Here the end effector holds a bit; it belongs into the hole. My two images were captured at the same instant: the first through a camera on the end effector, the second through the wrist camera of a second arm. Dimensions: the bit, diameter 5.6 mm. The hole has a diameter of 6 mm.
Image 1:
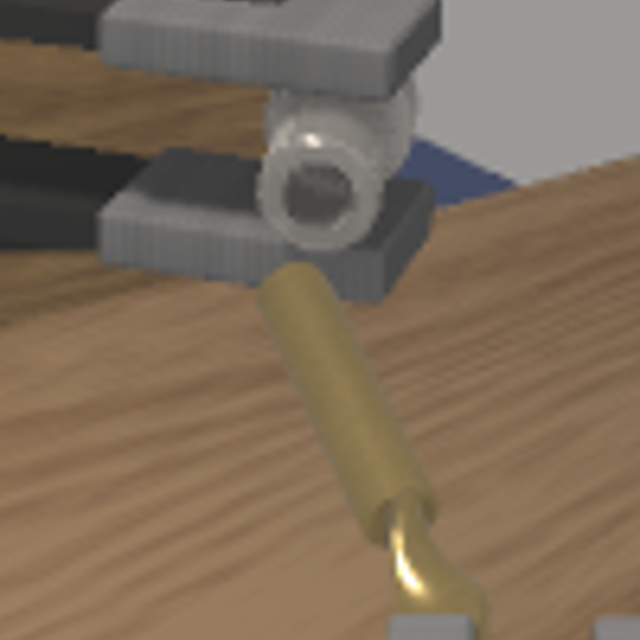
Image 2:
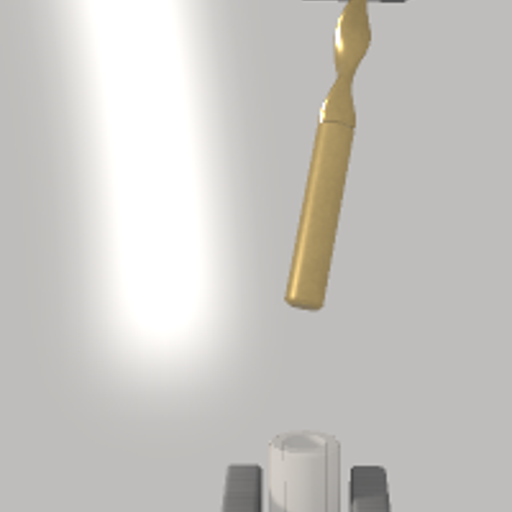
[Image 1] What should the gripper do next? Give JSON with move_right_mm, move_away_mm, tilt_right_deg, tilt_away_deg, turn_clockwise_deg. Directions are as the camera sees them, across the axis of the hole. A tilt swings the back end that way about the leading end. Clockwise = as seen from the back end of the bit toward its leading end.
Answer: {"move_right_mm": 0.0, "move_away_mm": 0.0, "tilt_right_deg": -24, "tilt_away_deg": -6, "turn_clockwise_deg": 0}
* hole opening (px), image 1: [318, 196]
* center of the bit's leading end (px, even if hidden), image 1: [291, 290]
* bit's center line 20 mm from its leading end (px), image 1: [370, 453]
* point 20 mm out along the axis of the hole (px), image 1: [289, 294]
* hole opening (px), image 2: [304, 441]
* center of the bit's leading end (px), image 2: [303, 306]
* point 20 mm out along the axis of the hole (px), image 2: [303, 301]
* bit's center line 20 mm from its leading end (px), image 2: [328, 171]
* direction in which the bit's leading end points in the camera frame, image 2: [-0.19, 0.93, -0.32]
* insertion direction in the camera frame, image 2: [0.01, 1.00, 0.06]
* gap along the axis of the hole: 19.2 mm
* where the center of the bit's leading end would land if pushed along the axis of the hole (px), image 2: [304, 441]
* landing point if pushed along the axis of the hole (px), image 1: [318, 196]
